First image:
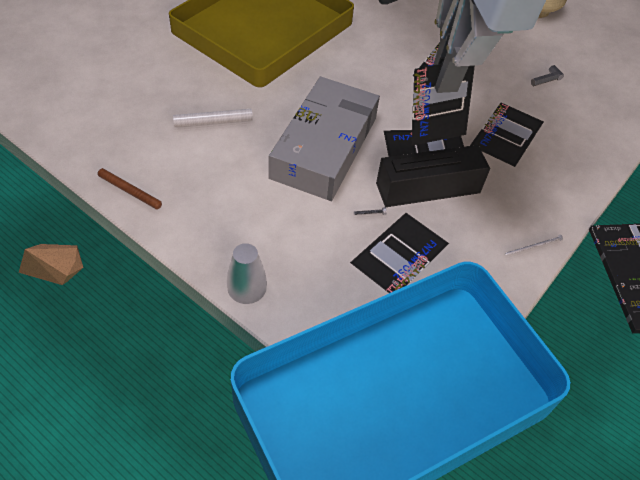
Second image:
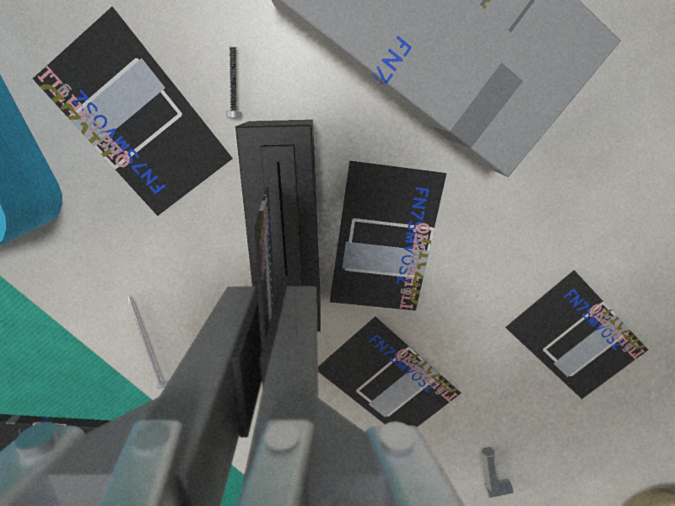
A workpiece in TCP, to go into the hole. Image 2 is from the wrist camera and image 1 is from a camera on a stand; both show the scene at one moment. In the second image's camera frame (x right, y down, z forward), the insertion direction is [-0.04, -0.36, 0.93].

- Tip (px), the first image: (438, 140)
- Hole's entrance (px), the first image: (426, 160)
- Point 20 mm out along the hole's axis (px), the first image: (430, 146)
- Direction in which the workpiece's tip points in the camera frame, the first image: [0.07, 0.64, 0.76]
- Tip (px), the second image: (271, 255)
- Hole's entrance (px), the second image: (282, 221)
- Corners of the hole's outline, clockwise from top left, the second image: (276, 163), (279, 163), (287, 273), (284, 273)
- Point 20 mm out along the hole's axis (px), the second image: (278, 235)
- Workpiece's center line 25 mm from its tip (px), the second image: (270, 273)
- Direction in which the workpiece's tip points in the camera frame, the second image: [-0.14, -0.24, 0.96]
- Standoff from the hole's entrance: 29.7 mm
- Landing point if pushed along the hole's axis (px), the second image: (278, 232)
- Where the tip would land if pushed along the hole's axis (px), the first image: (432, 161)
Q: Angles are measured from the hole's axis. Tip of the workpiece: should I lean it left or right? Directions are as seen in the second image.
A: Right.
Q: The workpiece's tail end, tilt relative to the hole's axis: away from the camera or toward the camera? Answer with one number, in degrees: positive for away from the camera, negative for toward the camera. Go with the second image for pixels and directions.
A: -8.2
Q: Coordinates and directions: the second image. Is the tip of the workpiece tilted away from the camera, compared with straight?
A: Yes
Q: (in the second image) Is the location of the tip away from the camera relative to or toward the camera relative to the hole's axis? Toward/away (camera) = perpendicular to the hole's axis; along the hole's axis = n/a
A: Away
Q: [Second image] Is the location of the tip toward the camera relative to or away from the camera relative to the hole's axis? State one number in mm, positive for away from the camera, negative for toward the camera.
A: 5.5
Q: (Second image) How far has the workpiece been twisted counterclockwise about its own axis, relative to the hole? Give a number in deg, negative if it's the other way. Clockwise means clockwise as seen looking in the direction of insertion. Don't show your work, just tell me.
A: -1.2
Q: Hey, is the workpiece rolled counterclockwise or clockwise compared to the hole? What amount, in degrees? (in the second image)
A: Clockwise, 1.2°
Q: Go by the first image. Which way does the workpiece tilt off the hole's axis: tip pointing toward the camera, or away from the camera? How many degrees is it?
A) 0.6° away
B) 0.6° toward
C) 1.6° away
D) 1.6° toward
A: D
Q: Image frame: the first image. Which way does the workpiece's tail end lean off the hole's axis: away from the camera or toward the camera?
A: Away
